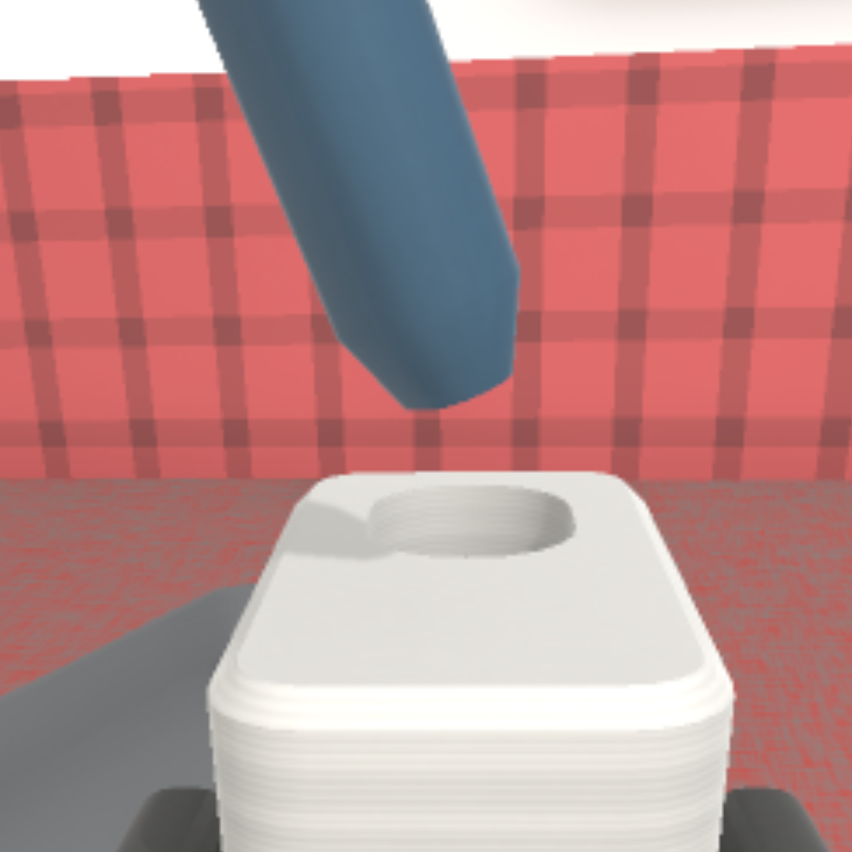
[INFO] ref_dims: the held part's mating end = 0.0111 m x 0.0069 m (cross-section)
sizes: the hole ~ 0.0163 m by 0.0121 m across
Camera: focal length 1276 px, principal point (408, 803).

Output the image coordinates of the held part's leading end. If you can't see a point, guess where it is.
(457, 390)

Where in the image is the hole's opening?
(469, 517)

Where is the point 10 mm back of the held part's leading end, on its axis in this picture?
(371, 165)

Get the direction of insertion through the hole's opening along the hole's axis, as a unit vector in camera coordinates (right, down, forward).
[0.02, 0.89, 0.46]

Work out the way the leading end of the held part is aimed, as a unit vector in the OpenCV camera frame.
[0.38, 0.82, 0.43]

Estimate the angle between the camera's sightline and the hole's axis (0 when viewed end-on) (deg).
75

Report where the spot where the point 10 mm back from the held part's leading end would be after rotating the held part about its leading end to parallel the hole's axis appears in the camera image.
(456, 145)

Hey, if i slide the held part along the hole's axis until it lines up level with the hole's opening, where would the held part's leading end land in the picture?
(457, 589)

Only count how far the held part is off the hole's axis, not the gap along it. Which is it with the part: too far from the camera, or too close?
Too close to the camera, 13.6 mm.

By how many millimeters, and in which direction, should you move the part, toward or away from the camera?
13.6 mm away from the camera

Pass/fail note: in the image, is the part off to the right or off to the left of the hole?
Off to the left

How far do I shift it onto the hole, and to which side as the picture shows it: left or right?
0.6 mm to the right

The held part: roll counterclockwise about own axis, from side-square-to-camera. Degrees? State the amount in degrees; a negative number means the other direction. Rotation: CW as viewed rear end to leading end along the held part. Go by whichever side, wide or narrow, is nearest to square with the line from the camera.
+25

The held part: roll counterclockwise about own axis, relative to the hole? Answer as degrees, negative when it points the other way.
+29

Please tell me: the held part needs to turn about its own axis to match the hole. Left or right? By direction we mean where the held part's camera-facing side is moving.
Left

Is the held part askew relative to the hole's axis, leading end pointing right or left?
Right
